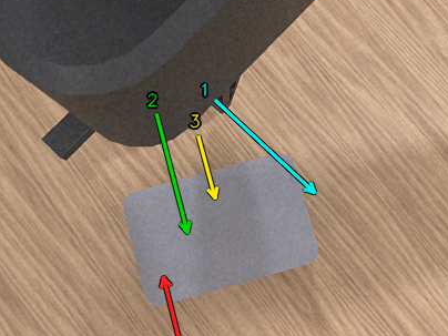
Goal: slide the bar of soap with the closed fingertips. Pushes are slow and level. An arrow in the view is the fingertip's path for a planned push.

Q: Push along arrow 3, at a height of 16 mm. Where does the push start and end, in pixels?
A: From [198, 136] to [215, 197]

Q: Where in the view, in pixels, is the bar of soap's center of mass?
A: [220, 227]

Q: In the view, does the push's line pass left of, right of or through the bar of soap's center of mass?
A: Through it

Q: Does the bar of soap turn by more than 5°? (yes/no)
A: no
